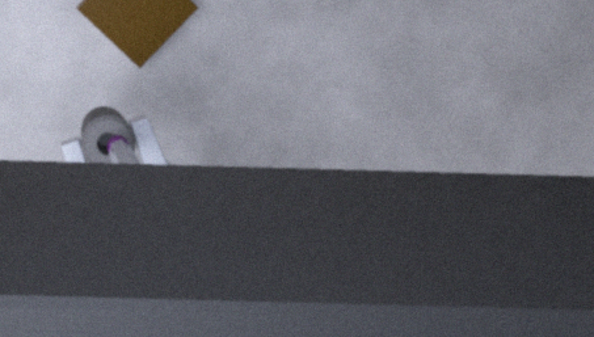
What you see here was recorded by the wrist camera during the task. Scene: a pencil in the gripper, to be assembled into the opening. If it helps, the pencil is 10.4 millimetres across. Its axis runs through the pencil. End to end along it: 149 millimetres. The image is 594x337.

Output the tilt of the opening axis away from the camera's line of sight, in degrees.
8
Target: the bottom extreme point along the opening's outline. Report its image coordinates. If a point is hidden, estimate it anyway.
[108, 155]
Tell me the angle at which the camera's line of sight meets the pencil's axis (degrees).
9
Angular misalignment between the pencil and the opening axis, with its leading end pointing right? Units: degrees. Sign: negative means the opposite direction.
0
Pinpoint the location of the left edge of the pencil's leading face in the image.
[109, 145]
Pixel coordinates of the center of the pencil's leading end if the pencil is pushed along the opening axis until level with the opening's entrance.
[117, 144]
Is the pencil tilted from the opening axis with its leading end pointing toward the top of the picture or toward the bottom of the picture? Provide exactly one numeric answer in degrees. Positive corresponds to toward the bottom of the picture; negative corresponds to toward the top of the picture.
0
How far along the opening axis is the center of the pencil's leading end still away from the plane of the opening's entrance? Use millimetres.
Hard to tell from nearly end-on: about 0 to 15 mm. A side view would settle it.
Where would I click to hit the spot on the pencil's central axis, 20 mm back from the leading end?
[120, 151]
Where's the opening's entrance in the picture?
[108, 143]
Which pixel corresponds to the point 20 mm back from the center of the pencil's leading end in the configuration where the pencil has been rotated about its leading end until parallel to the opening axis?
[120, 151]
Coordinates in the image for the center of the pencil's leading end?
[117, 145]
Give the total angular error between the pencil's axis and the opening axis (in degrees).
0
